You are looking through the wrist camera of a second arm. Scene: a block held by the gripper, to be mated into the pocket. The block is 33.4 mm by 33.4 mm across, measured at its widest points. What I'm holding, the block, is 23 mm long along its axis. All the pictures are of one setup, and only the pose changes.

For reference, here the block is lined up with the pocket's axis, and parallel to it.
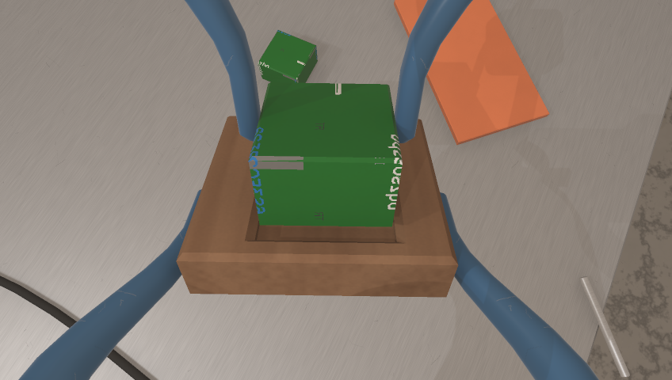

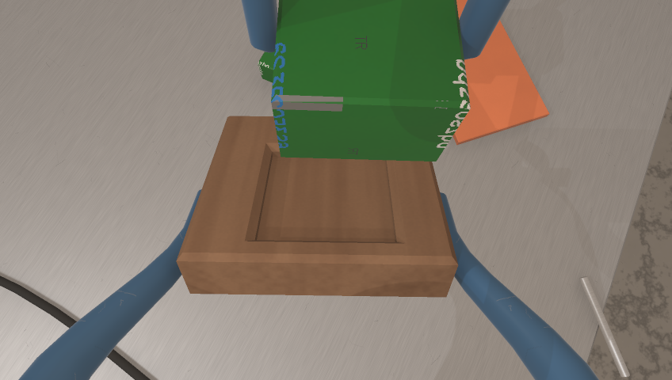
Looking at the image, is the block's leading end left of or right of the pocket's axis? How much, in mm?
right, 7.1 mm
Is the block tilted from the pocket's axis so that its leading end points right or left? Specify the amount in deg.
left, 3°
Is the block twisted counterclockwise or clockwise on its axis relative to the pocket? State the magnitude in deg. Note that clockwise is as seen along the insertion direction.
counterclockwise, 1°
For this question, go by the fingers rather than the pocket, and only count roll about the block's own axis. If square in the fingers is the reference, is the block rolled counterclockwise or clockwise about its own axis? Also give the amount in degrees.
0°
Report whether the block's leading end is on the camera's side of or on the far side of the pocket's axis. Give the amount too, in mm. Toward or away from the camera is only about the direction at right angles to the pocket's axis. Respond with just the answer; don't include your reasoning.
camera's side, 1.3 mm
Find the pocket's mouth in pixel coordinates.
(327, 186)
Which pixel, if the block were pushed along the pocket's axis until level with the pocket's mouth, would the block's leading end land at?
(352, 190)
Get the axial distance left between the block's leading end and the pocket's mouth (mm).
30.5 mm

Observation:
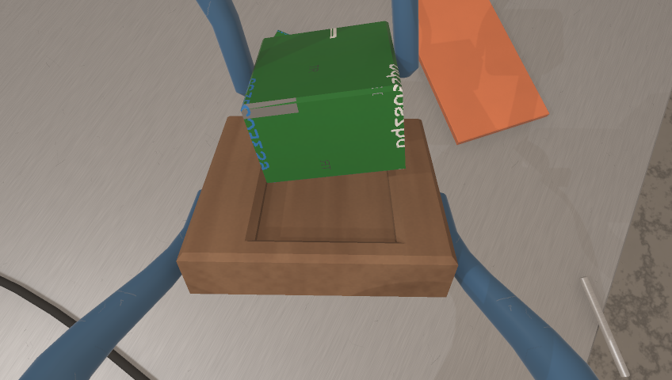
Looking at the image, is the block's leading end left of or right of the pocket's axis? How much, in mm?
right, 2.3 mm
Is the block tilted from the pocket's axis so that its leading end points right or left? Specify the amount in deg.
right, 9°
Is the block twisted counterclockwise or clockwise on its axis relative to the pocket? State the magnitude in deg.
0°
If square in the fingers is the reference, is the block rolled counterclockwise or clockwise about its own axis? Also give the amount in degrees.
0°
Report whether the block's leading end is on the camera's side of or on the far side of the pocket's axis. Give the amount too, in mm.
far side, 4.6 mm
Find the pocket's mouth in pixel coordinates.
(327, 186)
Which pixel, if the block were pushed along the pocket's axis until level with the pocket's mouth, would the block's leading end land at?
(335, 176)
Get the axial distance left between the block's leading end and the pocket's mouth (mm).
14.4 mm

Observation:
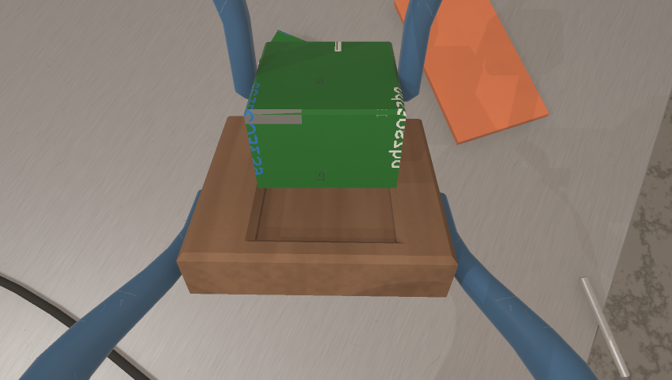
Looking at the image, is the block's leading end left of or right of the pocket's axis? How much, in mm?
right, 0.3 mm
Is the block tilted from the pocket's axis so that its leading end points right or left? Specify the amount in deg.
right, 1°
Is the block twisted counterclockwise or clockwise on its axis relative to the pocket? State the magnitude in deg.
0°
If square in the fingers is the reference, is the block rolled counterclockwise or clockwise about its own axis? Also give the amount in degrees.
0°
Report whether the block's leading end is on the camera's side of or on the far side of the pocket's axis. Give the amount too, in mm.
far side, 3.4 mm
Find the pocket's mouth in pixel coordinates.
(327, 186)
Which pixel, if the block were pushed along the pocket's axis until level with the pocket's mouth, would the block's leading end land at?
(328, 178)
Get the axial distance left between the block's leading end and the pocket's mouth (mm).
11.5 mm

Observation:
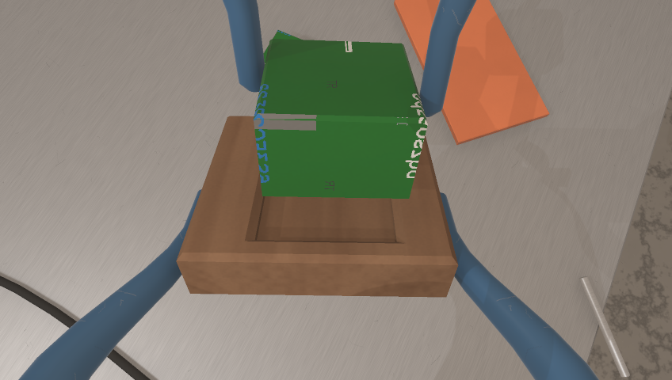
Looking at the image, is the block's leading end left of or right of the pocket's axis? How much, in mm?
right, 1.9 mm
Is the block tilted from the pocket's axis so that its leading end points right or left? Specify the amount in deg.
left, 2°
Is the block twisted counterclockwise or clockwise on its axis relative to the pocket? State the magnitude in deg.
counterclockwise, 2°
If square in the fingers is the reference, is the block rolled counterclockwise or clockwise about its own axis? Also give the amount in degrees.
counterclockwise, 15°
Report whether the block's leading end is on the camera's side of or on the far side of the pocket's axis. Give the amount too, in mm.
camera's side, 2.2 mm
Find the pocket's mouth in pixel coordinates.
(327, 186)
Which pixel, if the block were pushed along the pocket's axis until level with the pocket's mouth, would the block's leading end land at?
(334, 192)
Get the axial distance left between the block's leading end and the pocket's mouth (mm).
14.1 mm

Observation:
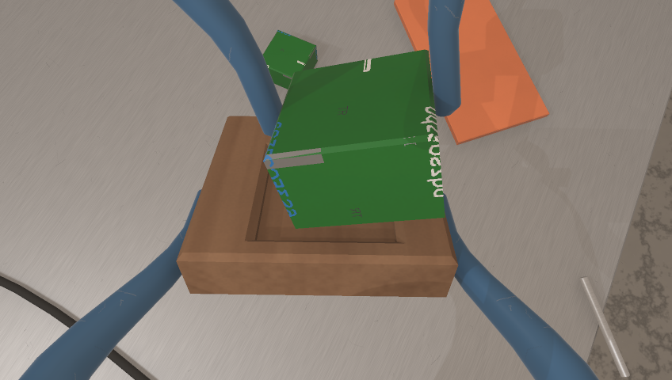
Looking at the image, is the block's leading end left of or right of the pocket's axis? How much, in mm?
right, 11.5 mm
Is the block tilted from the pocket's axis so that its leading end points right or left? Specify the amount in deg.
right, 14°
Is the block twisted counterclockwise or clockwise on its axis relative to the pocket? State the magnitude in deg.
clockwise, 6°
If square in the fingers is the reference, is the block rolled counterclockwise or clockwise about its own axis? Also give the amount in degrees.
0°
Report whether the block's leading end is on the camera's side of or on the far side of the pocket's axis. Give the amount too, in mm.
camera's side, 7.7 mm
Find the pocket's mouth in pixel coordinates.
(327, 186)
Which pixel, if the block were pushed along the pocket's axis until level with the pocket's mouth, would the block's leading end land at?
(367, 208)
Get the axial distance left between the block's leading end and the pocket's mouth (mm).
12.3 mm

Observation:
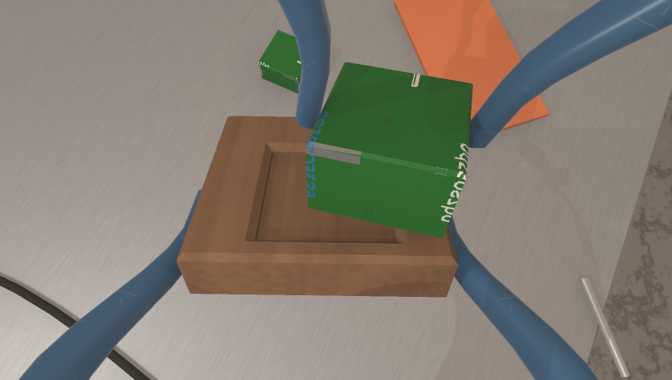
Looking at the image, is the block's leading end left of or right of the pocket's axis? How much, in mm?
right, 15.9 mm
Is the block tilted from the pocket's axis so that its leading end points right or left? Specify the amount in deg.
left, 1°
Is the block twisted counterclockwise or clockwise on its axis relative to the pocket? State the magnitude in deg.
clockwise, 14°
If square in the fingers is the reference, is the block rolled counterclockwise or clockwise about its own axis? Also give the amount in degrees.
clockwise, 16°
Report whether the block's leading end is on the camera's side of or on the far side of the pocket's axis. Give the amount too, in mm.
camera's side, 1.1 mm
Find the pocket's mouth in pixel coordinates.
(327, 186)
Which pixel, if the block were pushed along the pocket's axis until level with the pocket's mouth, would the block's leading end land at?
(383, 193)
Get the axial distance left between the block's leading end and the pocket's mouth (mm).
6.2 mm

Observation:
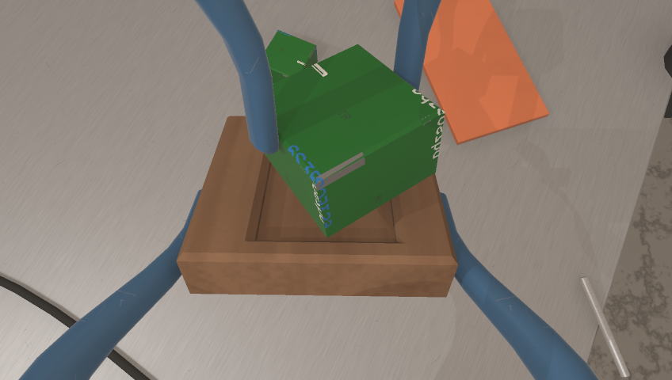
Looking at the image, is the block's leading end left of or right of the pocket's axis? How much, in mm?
right, 5.3 mm
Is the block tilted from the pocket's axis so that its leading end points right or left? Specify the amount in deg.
right, 6°
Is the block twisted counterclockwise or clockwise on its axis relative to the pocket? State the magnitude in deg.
counterclockwise, 33°
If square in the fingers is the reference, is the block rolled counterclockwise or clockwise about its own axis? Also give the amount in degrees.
0°
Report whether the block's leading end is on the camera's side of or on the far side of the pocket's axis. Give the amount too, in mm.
far side, 0.5 mm
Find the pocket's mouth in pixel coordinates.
(327, 186)
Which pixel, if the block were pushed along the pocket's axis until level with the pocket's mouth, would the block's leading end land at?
(346, 186)
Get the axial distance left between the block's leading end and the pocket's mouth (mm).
7.8 mm
